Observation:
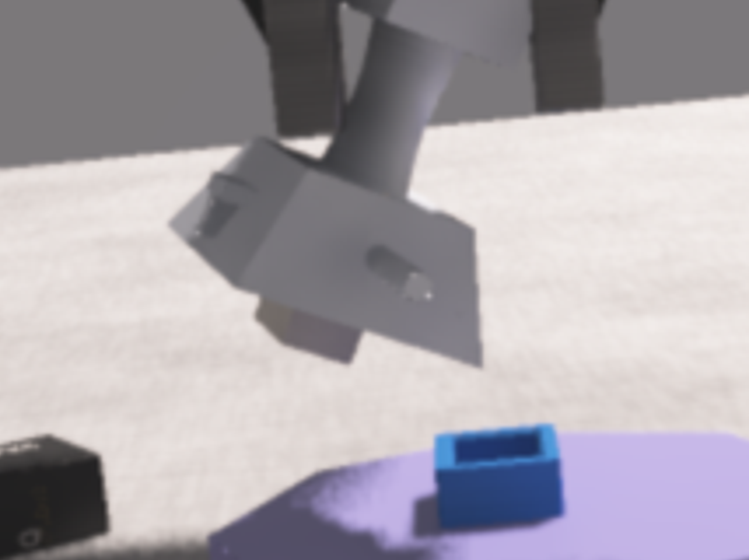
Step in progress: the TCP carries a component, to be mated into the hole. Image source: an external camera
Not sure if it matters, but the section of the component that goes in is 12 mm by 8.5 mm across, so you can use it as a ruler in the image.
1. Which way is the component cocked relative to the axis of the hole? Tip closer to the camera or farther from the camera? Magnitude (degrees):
closer, 2 degrees
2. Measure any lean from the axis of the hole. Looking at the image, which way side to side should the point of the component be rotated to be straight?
Right
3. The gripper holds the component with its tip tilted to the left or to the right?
The tip is tilted to the left.
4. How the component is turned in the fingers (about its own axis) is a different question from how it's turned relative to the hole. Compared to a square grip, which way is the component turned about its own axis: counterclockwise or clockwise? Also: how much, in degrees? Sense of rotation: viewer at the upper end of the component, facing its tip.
counterclockwise, 22 degrees
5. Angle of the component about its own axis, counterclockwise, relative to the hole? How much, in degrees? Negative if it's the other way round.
21
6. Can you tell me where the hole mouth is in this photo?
(495, 445)
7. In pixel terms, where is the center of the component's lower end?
(300, 342)
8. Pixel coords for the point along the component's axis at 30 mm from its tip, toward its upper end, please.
(397, 87)
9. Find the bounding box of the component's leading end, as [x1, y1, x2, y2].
[254, 319, 348, 366]
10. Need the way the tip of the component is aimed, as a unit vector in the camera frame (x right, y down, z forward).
[-0.37, 0.92, 0.11]
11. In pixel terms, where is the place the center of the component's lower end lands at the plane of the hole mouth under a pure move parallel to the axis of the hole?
(314, 469)
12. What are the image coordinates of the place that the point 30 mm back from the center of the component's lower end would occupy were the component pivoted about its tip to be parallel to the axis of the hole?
(270, 69)
